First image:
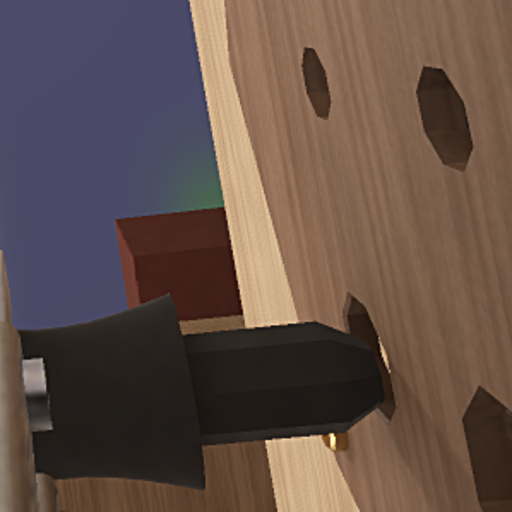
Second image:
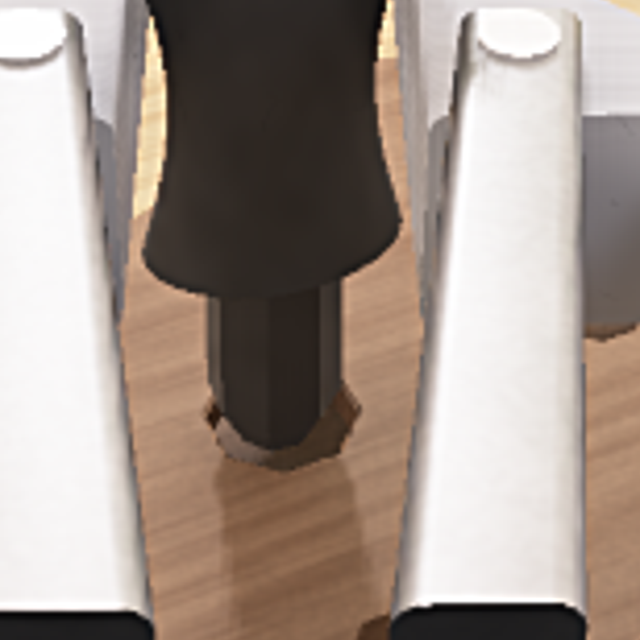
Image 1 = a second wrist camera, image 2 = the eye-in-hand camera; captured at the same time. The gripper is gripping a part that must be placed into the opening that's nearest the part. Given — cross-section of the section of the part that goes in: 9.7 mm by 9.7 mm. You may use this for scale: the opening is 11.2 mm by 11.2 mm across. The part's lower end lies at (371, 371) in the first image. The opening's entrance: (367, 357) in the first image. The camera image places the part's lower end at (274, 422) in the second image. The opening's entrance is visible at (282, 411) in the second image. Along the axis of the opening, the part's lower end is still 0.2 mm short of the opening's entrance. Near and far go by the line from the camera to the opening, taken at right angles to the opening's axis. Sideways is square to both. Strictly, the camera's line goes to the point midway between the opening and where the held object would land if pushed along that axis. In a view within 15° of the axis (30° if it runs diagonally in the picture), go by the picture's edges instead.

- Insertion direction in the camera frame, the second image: [-0.02, 0.85, 0.52]
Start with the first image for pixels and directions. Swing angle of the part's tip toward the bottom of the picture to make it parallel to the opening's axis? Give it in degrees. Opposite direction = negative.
0
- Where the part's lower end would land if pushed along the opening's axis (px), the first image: (373, 371)
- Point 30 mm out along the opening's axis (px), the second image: (282, 114)
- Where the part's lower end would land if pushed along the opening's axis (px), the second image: (274, 424)
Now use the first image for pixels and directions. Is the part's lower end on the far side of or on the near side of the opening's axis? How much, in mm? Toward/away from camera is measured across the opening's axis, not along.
Near side, 1 mm
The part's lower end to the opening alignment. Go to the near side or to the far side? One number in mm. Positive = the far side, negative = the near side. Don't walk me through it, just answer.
1
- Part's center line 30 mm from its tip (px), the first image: (88, 399)
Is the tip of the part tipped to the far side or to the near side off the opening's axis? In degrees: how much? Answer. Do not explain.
0°
